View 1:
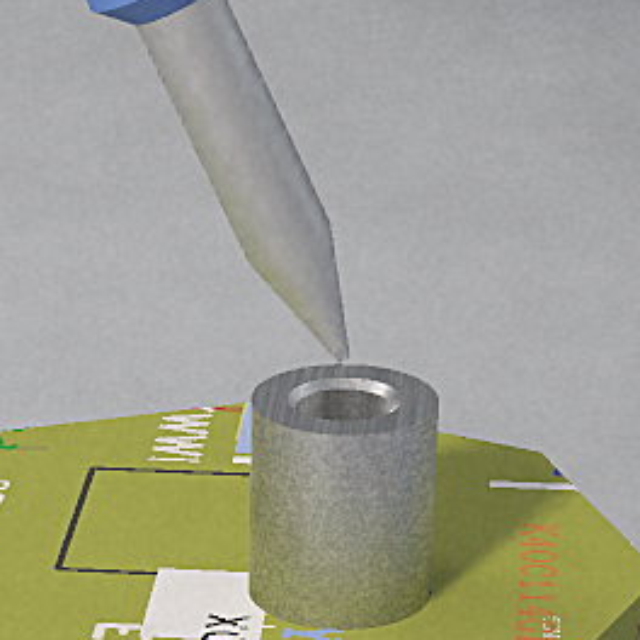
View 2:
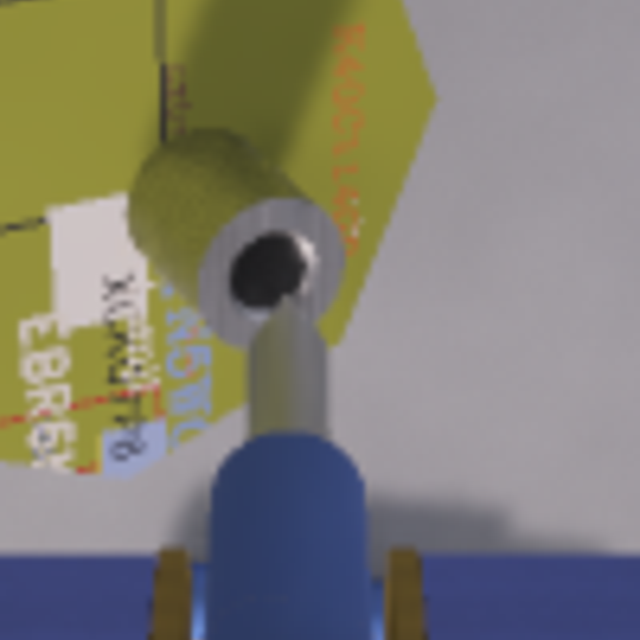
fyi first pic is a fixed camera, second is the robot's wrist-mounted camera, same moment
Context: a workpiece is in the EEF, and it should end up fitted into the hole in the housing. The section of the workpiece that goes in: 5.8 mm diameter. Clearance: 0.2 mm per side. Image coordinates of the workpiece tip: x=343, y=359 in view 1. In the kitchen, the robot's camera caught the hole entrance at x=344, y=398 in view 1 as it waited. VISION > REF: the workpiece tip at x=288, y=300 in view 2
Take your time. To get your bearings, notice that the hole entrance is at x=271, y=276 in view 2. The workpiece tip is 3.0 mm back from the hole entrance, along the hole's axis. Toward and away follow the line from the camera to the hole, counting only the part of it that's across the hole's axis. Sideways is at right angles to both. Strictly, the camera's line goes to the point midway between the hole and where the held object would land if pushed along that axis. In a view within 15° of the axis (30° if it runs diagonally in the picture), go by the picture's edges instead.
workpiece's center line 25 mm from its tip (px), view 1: x=182, y=14
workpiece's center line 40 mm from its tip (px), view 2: x=288, y=606
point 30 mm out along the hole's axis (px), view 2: x=465, y=468
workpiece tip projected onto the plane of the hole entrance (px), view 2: x=270, y=283
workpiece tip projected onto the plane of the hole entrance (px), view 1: x=342, y=402
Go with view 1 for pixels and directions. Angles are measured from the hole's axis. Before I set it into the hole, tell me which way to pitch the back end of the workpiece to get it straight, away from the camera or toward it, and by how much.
Toward the camera by 3°
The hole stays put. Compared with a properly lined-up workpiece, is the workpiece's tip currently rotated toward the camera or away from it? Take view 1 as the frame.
The tip is rotated 3° toward the camera.
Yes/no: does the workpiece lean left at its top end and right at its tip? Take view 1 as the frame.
yes
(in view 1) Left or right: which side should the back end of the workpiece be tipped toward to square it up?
Right
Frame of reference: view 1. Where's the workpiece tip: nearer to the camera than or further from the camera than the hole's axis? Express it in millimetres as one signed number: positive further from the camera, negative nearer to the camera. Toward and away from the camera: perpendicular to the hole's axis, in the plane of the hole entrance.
-0.6
